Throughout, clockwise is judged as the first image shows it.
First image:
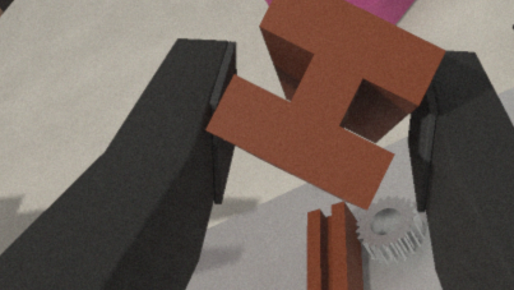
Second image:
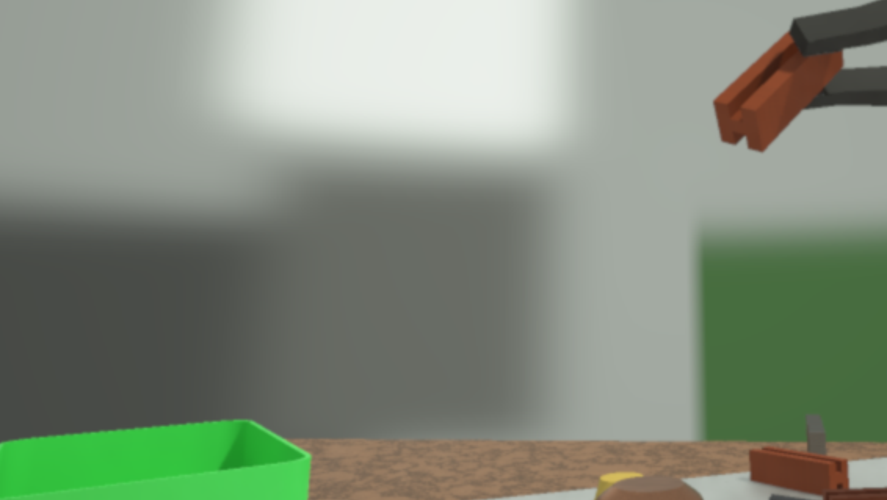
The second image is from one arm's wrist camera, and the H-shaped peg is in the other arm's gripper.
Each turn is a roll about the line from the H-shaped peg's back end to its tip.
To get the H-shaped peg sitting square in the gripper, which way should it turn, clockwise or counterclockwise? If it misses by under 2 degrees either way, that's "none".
Counterclockwise

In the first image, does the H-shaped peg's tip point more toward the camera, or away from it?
Away

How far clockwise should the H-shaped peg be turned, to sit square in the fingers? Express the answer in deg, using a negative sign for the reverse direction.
-24
